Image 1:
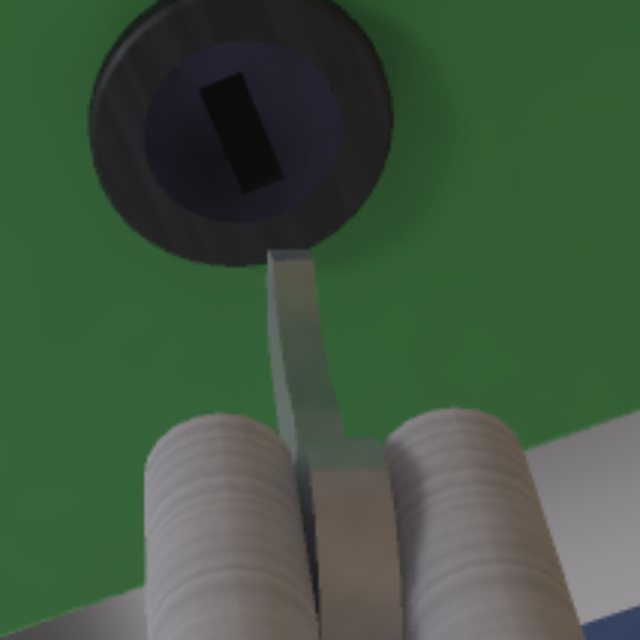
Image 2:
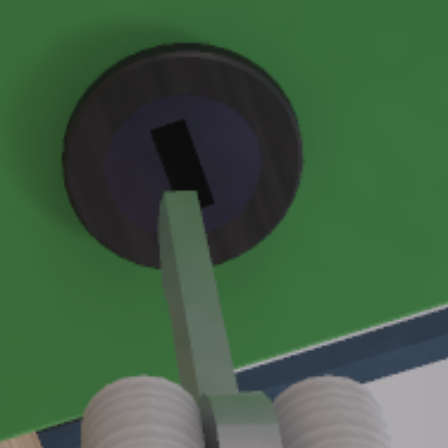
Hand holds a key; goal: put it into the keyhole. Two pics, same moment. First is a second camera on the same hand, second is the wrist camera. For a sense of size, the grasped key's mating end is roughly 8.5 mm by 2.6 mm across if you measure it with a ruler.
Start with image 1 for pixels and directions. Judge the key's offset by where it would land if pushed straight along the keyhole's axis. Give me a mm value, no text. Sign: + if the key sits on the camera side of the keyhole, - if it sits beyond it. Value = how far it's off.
-3.0
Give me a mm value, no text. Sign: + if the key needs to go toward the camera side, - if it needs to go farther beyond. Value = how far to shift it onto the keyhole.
3.0
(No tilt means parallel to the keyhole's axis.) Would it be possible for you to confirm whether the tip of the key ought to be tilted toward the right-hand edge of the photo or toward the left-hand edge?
It ought to be tilted toward the left-hand edge.
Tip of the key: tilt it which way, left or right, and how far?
1.9° to the left
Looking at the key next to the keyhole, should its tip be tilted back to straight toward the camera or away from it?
Its tip should be tilted back toward the camera.
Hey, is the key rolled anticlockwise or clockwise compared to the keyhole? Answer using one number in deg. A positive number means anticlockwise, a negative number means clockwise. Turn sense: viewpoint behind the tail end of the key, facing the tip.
-21.4
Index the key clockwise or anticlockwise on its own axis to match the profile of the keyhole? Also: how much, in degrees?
anticlockwise, 21.4°
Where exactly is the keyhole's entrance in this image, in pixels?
[242, 134]
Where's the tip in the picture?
[286, 266]
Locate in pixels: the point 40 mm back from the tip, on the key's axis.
[336, 612]
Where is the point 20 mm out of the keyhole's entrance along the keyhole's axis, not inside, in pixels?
[268, 260]
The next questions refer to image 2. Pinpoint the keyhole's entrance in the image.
[182, 167]
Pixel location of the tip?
[174, 219]
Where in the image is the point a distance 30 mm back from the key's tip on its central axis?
[212, 433]
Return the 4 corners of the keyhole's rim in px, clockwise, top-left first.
[149, 130], [184, 118], [215, 203], [181, 214]
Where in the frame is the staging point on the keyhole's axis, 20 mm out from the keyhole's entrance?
[195, 272]
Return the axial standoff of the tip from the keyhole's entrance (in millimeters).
15.8 mm
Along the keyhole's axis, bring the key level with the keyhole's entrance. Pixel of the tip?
[166, 140]
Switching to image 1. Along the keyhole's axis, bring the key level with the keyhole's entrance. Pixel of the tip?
[263, 167]
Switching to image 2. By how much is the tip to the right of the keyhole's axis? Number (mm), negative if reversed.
-1.2
